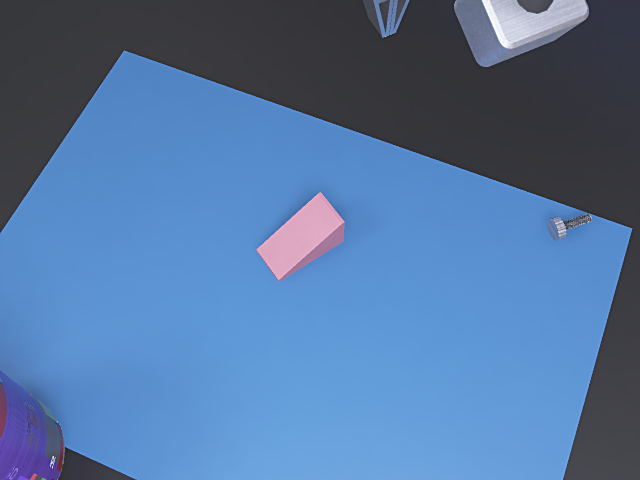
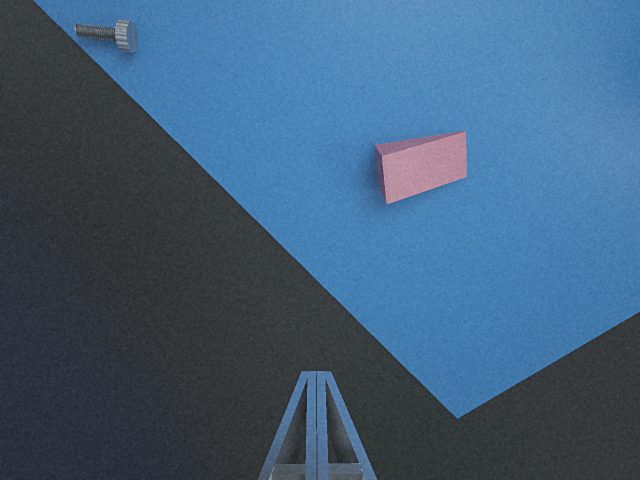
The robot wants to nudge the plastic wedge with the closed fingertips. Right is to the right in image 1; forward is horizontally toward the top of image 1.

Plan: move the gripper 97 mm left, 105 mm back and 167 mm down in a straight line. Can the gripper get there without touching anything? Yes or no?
No
